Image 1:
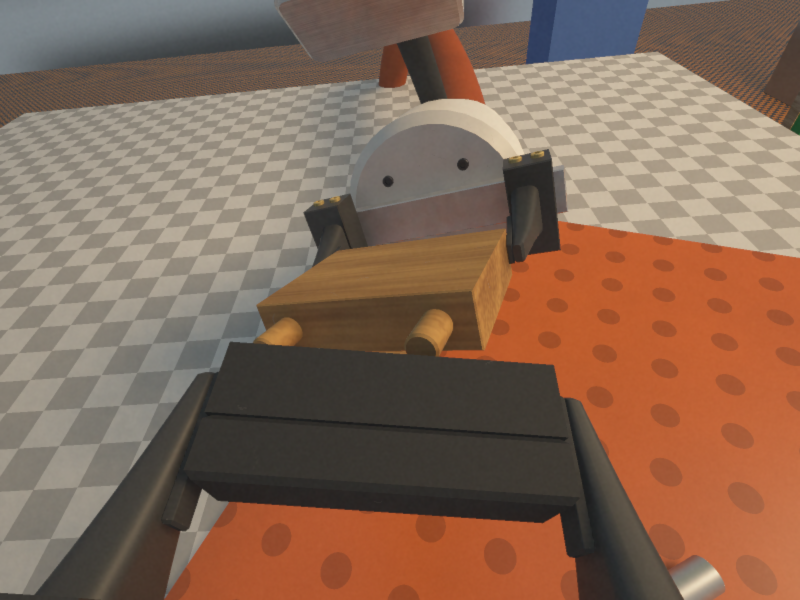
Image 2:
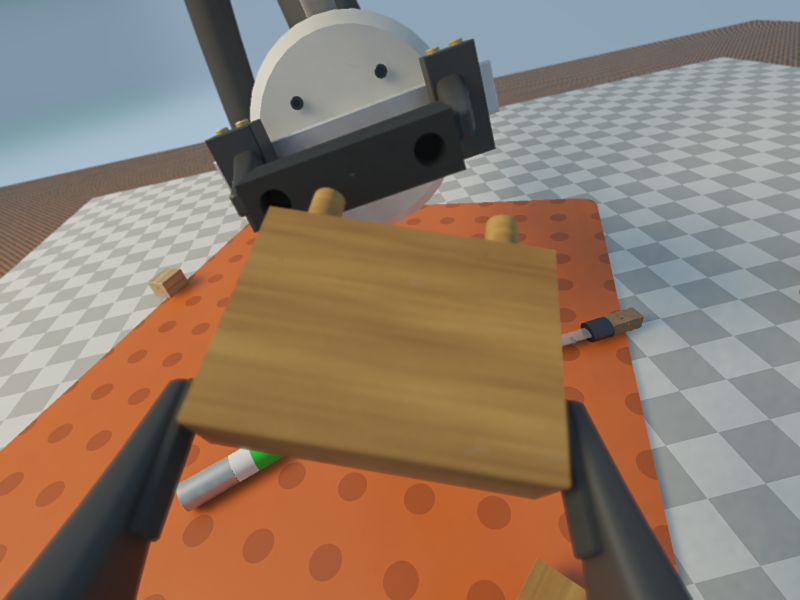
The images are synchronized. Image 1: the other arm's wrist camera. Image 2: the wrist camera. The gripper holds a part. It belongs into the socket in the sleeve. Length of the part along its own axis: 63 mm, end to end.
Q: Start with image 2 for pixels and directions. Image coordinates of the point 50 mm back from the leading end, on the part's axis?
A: [382, 396]
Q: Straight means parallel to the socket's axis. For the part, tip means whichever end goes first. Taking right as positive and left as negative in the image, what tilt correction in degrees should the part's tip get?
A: -12°
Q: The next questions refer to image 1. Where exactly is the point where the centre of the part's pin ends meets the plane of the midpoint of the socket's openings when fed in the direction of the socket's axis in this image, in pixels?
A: [327, 392]
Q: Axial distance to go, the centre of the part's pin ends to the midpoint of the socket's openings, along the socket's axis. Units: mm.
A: 10.7 mm
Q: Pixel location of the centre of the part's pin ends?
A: [334, 351]
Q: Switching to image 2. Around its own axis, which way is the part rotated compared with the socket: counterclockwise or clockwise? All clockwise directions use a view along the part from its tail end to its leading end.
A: Clockwise
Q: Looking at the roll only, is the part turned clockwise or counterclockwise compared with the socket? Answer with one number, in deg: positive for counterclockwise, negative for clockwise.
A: -23
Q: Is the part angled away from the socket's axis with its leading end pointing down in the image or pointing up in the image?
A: Up
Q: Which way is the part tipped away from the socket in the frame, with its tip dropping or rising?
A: rising
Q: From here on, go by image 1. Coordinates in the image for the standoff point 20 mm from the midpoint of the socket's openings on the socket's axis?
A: [396, 297]
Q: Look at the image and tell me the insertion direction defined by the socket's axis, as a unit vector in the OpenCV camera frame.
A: [-0.05, 0.79, -0.62]
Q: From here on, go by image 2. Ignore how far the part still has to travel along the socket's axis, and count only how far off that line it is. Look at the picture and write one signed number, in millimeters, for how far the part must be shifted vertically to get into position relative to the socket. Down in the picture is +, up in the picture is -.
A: -6.2 mm
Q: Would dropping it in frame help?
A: No
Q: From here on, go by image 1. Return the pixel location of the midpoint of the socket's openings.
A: [391, 373]
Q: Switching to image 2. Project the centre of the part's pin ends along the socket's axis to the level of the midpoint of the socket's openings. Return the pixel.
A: [412, 199]
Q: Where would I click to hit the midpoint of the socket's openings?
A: [351, 178]
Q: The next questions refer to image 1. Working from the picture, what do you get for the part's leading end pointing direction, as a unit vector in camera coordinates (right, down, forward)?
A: [-0.36, 0.42, -0.83]
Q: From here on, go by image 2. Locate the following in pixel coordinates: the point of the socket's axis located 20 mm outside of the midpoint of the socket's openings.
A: [347, 199]
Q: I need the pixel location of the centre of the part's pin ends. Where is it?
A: [415, 211]
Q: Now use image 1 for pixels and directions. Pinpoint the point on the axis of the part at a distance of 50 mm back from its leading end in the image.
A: [406, 274]
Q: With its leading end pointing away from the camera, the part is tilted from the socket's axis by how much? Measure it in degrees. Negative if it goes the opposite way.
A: -22
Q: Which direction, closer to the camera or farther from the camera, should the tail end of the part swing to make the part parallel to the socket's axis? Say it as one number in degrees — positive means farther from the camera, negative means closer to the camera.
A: -22
